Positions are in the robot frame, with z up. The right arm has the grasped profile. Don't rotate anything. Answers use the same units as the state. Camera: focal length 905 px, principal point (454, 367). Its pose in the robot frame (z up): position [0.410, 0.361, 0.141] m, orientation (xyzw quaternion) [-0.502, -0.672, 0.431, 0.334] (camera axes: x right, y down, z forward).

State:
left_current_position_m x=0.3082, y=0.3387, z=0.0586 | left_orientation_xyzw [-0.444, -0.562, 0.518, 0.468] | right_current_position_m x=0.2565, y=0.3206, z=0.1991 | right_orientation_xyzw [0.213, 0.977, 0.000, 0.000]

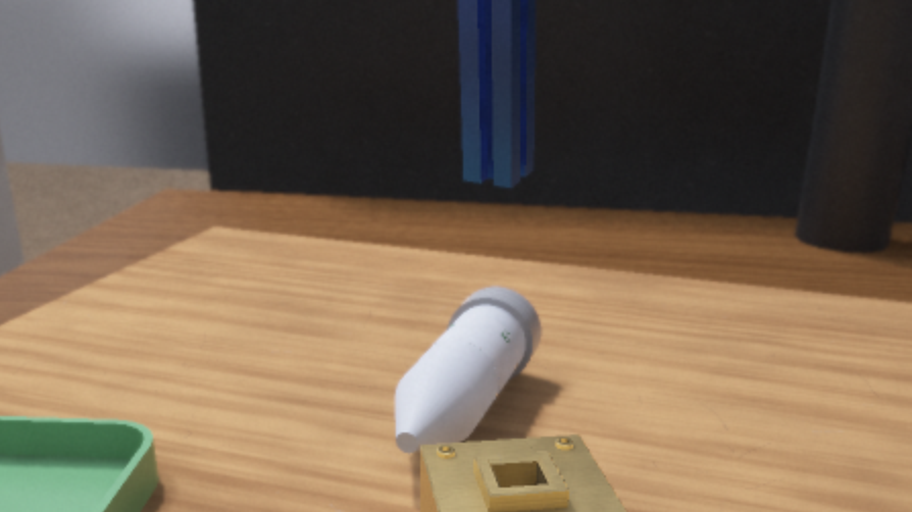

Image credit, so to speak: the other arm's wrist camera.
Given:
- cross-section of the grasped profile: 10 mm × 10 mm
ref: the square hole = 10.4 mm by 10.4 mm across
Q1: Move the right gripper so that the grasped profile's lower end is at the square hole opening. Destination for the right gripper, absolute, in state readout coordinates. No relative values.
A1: x=0.2553, y=0.3275, z=0.1345
